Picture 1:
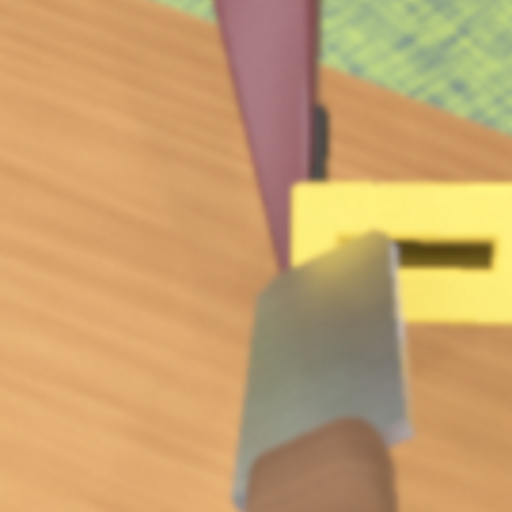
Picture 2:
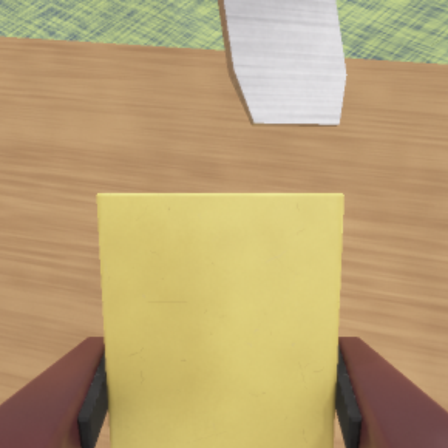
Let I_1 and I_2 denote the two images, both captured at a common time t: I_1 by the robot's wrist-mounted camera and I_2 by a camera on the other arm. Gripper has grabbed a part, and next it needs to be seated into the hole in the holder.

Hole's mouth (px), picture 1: (417, 254)
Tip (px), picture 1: (325, 255)
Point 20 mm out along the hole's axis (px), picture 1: (402, 261)
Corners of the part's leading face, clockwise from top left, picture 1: (275, 275), (373, 227), (376, 234), (278, 281)
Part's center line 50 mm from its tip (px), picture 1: (323, 383)
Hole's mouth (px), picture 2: (221, 192)
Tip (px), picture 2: (296, 124)
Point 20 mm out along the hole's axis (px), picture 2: (220, 60)
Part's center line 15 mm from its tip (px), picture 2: (282, 31)
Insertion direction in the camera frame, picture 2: [0.00, 0.96, 0.26]
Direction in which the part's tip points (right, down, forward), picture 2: [0.15, 0.99, 0.02]
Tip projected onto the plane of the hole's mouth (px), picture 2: (295, 192)
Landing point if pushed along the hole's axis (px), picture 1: (336, 251)
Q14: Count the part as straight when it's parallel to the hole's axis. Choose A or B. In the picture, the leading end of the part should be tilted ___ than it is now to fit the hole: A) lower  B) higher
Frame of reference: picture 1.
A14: A
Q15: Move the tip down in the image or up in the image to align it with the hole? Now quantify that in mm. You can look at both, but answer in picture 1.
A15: Down, 0.4 mm
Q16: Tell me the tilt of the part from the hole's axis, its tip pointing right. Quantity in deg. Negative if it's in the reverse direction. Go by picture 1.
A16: -8
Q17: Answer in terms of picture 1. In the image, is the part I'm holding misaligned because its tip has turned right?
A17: No
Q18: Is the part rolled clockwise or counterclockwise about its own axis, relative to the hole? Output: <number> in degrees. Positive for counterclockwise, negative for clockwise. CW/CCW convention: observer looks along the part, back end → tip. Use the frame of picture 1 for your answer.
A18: 25
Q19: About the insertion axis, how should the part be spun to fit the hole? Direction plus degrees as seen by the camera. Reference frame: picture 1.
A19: CW 25°
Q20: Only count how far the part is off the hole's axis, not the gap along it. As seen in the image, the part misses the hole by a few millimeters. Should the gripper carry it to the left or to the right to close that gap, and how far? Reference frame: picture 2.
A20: To the left, 12.1 mm
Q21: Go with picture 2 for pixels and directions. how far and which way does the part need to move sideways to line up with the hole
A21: 12.1 mm left
